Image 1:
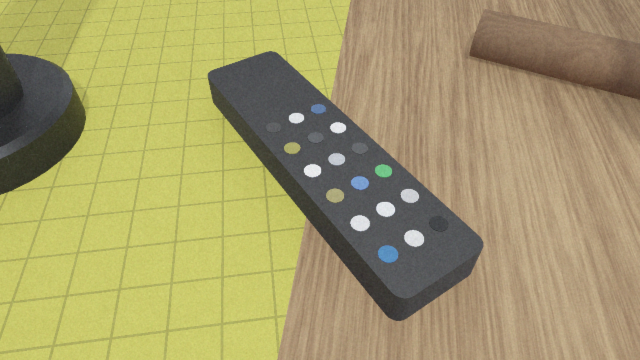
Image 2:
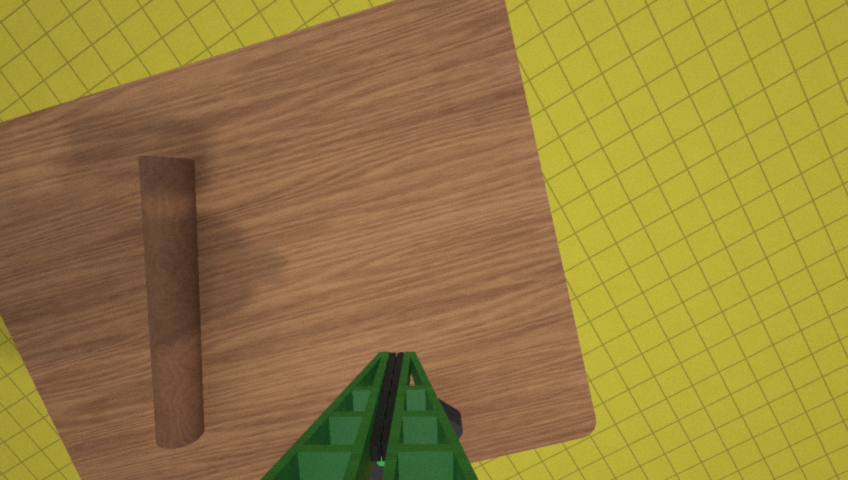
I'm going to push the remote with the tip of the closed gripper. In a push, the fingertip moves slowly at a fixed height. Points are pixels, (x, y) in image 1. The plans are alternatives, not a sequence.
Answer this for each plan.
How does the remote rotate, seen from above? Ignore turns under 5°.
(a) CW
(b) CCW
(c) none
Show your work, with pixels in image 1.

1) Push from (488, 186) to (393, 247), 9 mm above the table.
Center of mass: (320, 156)
Looking along the push, its line passes 55 mm left of the center of mass.
Pushing on the left turns it clockwise.
Answer: a

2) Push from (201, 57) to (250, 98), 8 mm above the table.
Center of mass: (320, 156)
The line of the push goes through the center of mass.
That leaves almost no lever to turn it.
Answer: c

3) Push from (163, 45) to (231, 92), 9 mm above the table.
Center of mass: (320, 156)
Looking along the push, its line passes 1 mm left of the center of mass.
That leaves almost no lever to turn it.
Answer: c
